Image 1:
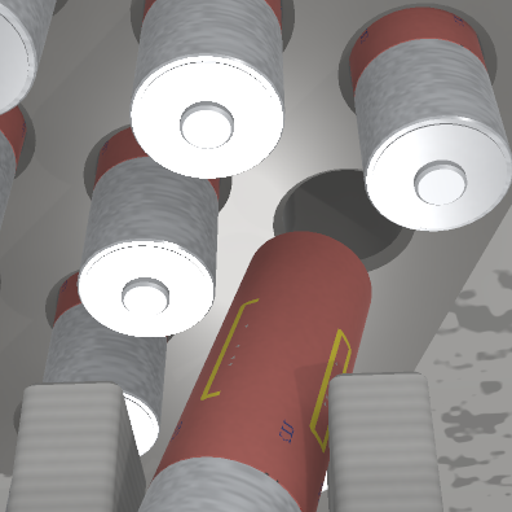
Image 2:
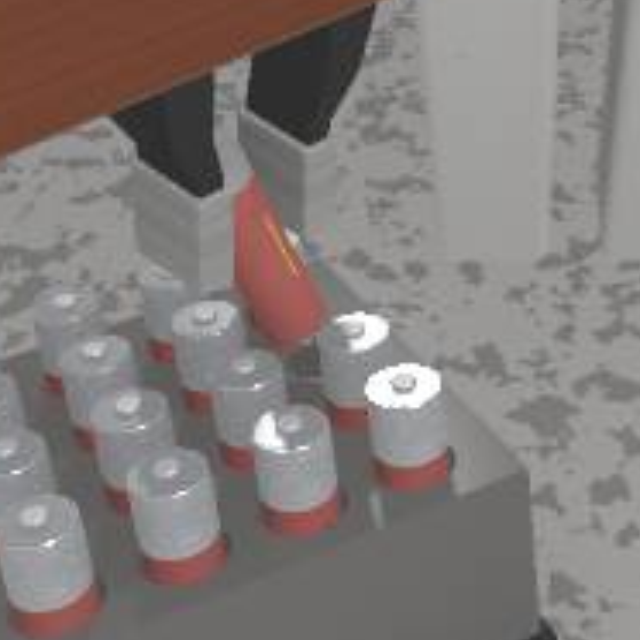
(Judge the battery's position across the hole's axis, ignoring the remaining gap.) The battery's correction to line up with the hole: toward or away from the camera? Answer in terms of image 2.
Away
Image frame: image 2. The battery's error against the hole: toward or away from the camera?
Toward
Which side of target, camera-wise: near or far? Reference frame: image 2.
Near.
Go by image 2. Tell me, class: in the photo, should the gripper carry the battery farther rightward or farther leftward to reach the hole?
It should carry it farther rightward.
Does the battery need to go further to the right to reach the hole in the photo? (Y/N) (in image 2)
Y
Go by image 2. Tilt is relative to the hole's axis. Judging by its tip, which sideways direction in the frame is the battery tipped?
Right
